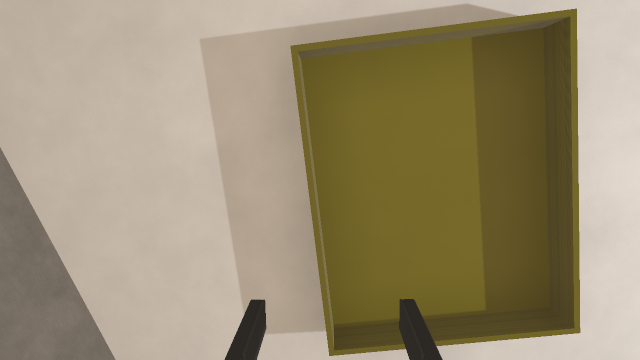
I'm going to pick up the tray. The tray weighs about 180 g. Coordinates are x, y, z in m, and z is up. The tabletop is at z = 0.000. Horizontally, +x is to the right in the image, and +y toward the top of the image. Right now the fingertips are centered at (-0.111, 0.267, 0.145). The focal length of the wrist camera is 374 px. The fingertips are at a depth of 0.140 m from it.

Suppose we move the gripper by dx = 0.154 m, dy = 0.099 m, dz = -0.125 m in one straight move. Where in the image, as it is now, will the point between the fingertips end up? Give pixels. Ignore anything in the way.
(567, 76)

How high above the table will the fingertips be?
0.021 m

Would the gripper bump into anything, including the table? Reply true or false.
false
